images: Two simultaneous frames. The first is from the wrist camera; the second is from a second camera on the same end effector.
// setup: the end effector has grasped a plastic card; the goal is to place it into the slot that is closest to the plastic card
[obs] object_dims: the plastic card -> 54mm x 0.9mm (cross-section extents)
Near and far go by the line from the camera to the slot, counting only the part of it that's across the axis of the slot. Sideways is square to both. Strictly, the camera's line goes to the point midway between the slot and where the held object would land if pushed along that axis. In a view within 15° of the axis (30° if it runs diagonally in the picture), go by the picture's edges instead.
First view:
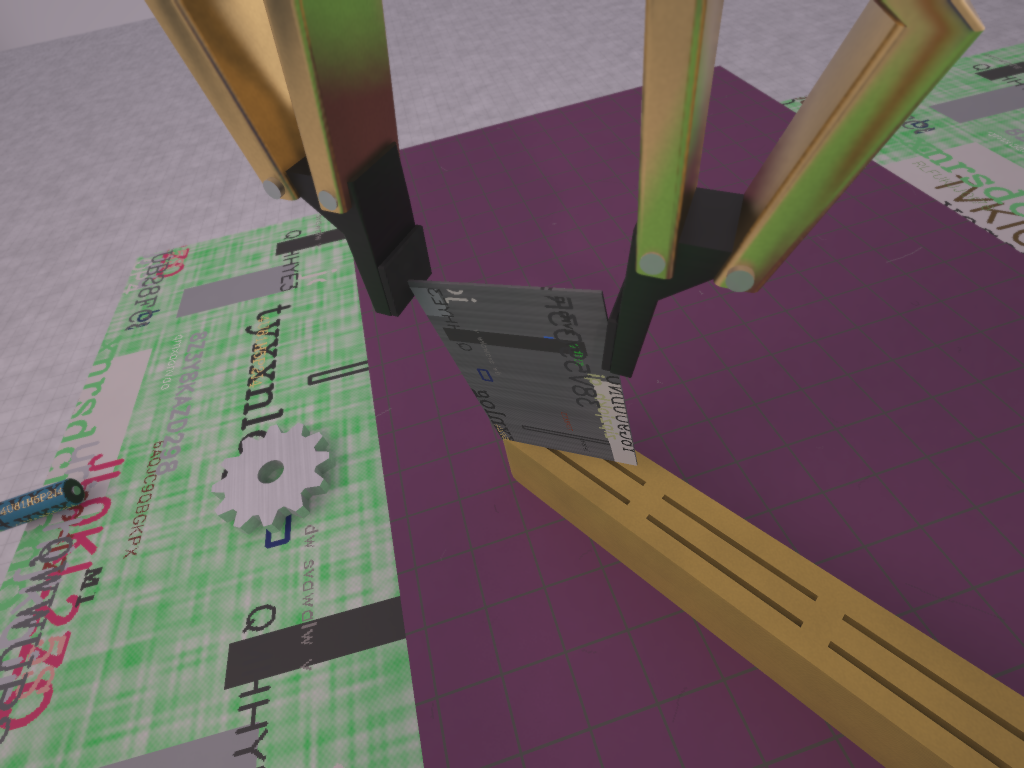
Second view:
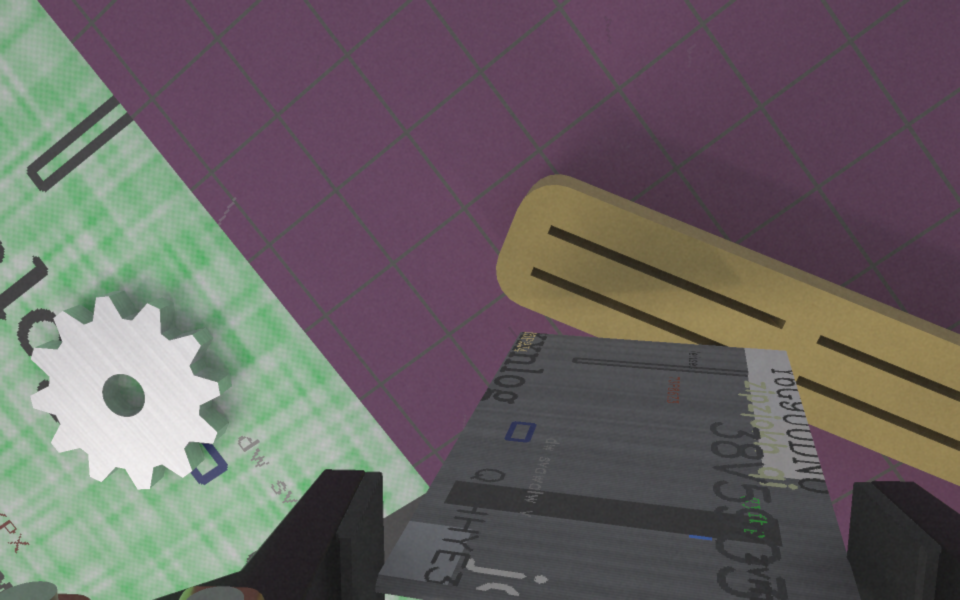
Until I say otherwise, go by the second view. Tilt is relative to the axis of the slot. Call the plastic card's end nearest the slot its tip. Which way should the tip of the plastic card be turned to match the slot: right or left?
Left
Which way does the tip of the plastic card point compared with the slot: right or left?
Right
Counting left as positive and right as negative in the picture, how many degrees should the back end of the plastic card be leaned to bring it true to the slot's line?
-9.0°
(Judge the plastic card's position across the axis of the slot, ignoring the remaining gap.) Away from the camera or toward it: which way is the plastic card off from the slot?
away
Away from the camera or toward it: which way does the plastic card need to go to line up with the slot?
toward
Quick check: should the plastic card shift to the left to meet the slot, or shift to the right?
It should shift to the right.
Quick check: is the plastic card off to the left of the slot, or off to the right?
It's off to the left.
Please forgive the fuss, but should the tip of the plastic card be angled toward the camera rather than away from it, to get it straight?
No
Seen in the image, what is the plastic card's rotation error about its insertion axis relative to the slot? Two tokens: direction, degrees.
anticlockwise 21.5
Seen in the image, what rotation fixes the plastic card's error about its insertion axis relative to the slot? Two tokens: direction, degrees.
clockwise 21.5
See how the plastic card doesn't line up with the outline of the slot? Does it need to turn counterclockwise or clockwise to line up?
clockwise
